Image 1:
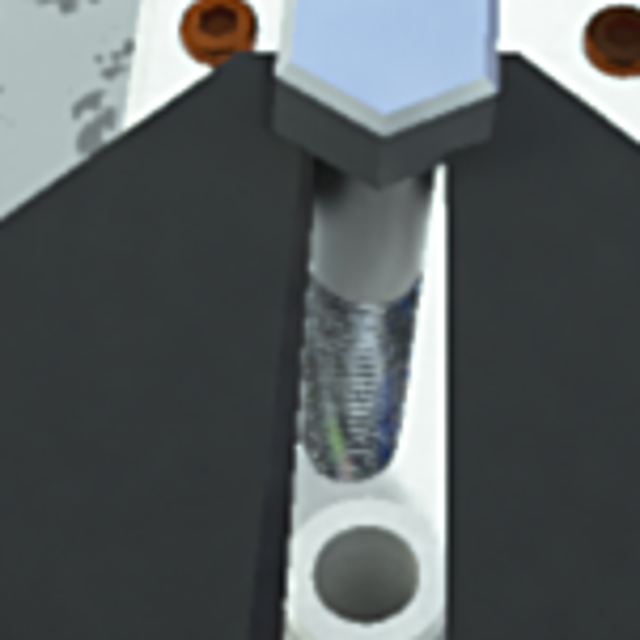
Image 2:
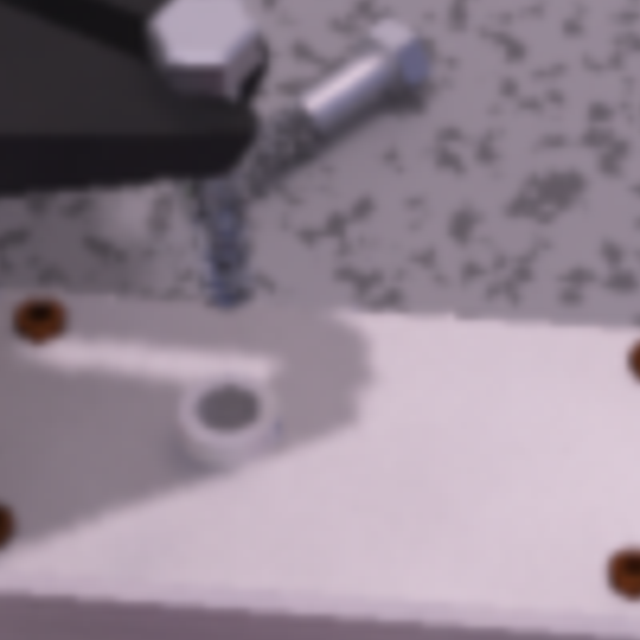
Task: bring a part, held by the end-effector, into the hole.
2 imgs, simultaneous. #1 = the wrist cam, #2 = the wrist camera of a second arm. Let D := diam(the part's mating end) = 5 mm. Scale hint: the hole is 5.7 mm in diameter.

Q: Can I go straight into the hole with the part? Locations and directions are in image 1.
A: No. Tilt the part's top 5° left, pivoting on its lower end. Shift the part 0.9 mm closer to the camera. Then push it straight in.
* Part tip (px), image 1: [348, 439]
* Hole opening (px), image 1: [366, 574]
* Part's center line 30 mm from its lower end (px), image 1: [386, 65]
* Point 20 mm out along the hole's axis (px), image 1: [353, 399]
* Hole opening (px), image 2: [228, 408]
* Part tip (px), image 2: [228, 289]
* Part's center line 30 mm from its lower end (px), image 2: [204, 45]
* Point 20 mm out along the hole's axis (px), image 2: [214, 246]
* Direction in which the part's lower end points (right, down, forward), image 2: [0.03, 0.66, 0.75]
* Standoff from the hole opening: 14.4 mm
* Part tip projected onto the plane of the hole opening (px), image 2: [238, 405]
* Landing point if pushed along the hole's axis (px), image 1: [358, 560]
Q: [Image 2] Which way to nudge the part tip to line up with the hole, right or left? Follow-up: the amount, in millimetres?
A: Left, 0.9 mm
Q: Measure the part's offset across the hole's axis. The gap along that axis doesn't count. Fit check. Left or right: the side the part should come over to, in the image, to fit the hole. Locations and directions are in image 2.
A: Left
